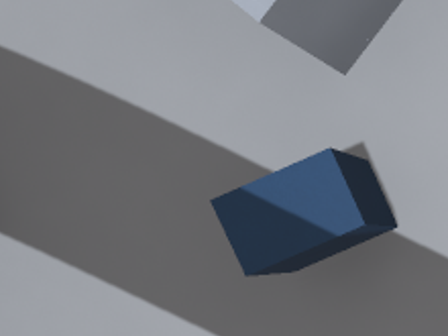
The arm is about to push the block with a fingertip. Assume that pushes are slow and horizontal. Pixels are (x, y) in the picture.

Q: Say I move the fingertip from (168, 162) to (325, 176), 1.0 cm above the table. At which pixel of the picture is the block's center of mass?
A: (311, 214)

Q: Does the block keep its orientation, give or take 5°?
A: No.
